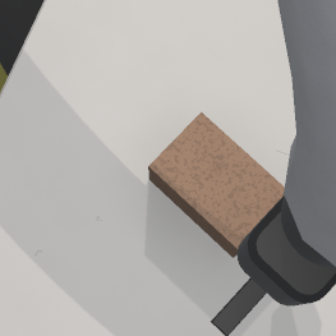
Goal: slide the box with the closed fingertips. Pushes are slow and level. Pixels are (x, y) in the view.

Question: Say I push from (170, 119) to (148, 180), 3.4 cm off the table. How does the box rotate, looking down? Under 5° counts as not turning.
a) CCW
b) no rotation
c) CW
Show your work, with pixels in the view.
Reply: In the view, it goes mostly down.
The center of mass is at (217, 186). Projected to the push's height, it's at (219, 182).
The push's line passes left of the center of mass.
Pushing down, left of the center of mass, turns it counterclockwise.
Answer: a
